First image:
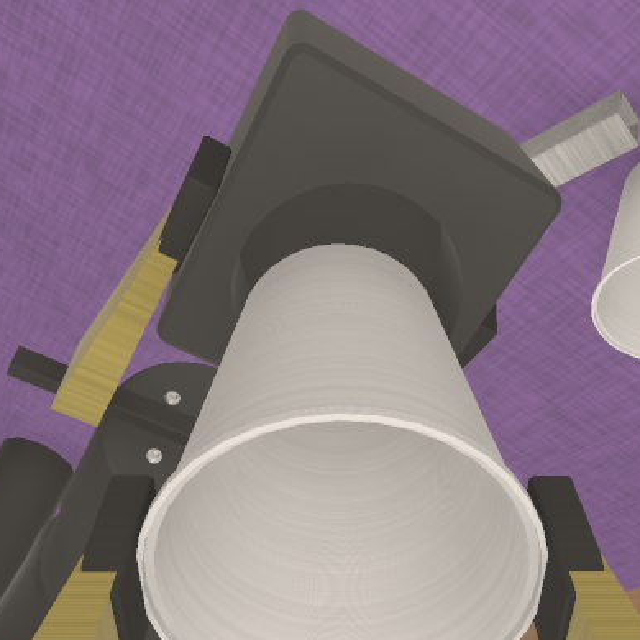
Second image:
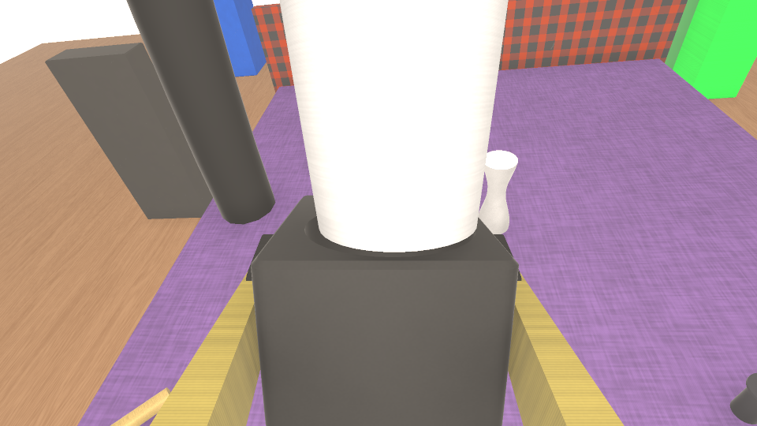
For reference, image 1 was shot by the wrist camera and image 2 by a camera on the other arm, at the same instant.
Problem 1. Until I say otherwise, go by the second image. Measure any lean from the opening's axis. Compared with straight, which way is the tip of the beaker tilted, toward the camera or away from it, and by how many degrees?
Away from the camera, 2°

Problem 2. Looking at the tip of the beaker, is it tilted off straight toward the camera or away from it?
Away

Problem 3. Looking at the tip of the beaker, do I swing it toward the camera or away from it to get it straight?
Toward

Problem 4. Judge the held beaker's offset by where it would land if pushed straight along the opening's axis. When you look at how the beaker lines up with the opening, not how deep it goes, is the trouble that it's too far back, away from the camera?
No

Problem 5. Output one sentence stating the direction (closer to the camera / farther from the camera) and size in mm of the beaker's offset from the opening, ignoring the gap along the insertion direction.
The beaker is 8 mm closer to the camera.

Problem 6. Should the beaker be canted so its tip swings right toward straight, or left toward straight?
Left

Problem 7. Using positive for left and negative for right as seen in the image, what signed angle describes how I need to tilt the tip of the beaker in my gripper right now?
2°

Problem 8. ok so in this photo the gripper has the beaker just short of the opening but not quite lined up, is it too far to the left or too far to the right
too far to the right

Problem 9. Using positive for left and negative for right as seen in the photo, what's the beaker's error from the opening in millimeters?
-2 mm
